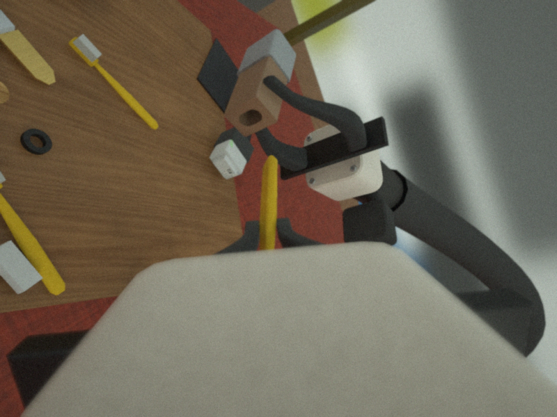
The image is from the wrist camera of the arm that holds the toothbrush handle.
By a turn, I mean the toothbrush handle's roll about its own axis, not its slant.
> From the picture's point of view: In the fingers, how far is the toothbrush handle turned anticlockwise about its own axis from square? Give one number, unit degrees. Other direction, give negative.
-27
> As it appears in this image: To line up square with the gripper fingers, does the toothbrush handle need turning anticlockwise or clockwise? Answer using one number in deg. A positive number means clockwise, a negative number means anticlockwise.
-27
